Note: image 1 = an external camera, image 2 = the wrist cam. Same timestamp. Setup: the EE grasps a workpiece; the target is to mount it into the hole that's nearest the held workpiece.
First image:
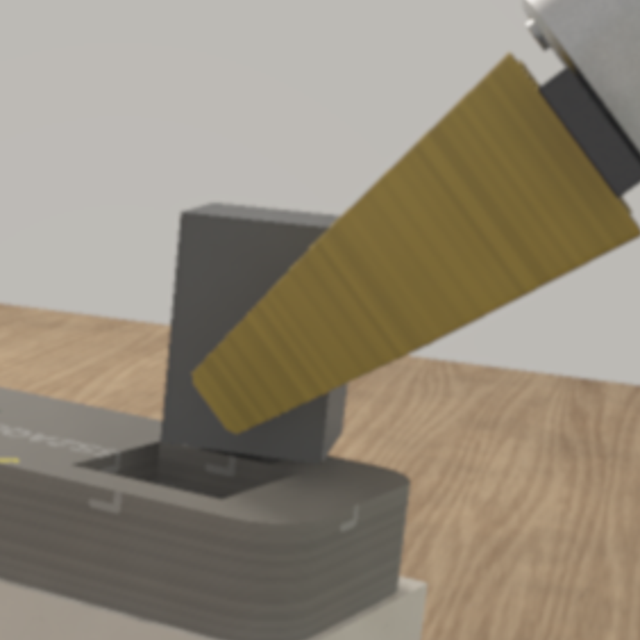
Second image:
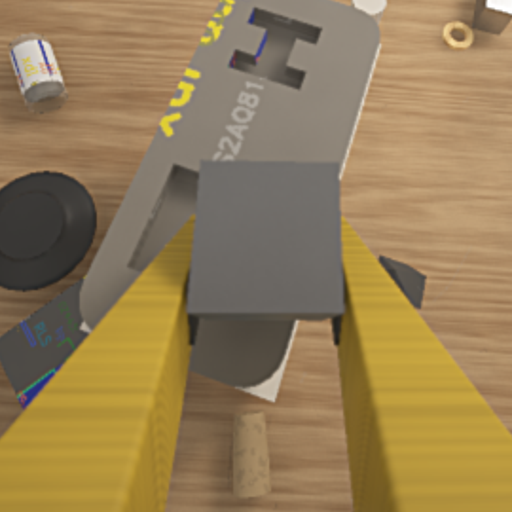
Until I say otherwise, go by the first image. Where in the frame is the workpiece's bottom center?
x=254, y=437
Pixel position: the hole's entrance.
x=188, y=468
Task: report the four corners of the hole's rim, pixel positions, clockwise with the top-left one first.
x=69, y=464, x=159, y=440, x=303, y=471, x=221, y=499
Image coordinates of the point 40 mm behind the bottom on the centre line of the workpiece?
x=273, y=240
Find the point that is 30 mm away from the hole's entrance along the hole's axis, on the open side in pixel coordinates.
x=202, y=314
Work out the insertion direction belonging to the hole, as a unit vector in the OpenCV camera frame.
[-0.08, 0.98, 0.19]
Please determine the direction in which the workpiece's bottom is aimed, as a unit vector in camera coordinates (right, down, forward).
[-0.08, 0.98, 0.19]
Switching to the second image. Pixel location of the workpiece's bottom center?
x=267, y=260
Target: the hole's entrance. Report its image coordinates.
x=201, y=230
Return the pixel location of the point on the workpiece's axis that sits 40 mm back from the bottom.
x=268, y=236
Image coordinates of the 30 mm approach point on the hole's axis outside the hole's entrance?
x=189, y=208
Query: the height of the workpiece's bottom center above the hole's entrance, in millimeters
3 mm
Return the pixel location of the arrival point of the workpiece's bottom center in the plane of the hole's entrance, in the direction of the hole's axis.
x=267, y=262
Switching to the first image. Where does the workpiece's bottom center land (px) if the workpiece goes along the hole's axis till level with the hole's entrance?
x=252, y=454
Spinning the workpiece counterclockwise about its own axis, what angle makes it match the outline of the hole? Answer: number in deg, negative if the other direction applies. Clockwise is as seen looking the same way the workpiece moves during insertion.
-17.9
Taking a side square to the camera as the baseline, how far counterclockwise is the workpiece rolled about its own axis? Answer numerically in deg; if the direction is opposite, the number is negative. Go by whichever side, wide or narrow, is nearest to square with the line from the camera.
-9.0
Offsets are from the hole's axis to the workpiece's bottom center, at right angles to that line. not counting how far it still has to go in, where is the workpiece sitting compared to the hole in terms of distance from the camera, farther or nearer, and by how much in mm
farther, 18 mm
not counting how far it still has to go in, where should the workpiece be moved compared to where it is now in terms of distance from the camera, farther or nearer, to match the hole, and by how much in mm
nearer, 18 mm
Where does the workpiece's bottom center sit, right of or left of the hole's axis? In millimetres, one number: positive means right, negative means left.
+12
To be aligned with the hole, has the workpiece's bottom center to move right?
No
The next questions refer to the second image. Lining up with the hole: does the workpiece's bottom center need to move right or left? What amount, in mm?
Left, 20 mm
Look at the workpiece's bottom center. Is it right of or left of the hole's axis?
Right
